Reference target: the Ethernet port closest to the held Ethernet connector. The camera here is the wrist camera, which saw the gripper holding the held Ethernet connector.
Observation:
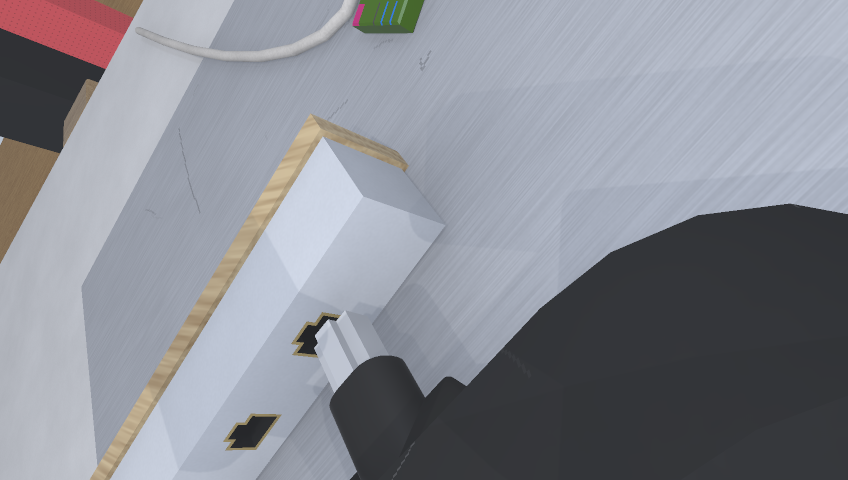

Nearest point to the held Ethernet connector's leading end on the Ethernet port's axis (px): [332, 356]
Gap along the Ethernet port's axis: 7 mm

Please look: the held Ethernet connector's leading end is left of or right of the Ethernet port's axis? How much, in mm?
Right, 4 mm

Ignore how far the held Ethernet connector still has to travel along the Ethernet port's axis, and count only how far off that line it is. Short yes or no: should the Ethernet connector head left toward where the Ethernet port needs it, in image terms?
Yes
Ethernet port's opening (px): [322, 336]
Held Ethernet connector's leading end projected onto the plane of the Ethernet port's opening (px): [330, 310]
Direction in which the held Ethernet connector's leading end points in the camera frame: [-0.45, -0.61, 0.65]

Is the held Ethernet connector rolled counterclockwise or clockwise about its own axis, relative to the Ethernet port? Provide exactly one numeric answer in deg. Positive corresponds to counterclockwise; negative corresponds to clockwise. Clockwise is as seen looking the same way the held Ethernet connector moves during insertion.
-5
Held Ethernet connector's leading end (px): [340, 331]

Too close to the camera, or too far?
Too close.

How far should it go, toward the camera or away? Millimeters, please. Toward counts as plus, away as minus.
-7 mm

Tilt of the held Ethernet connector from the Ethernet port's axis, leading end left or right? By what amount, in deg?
0°

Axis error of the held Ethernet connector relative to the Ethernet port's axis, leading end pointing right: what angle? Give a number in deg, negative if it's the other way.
0
